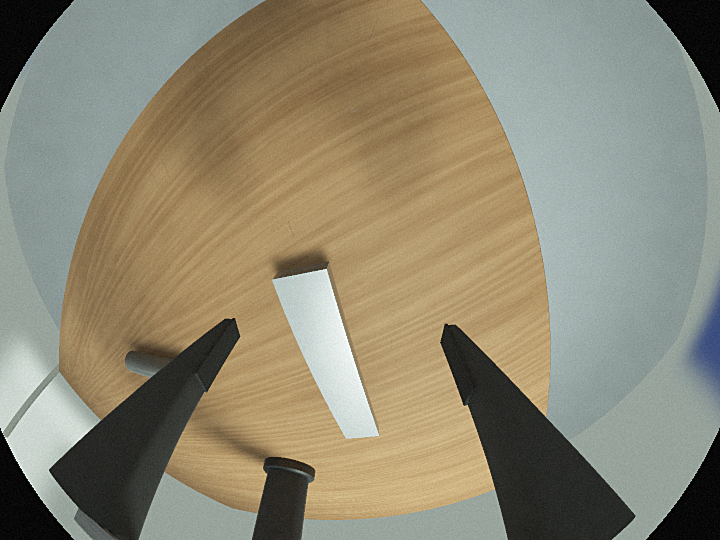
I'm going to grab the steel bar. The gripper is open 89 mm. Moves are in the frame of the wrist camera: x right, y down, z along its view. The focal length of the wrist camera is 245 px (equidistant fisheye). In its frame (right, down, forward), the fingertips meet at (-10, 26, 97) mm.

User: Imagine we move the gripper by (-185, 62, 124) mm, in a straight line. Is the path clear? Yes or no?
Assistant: No

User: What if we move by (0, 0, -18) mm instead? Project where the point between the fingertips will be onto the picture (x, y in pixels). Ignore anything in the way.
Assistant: (331, 346)

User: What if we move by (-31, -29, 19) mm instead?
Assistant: (277, 263)
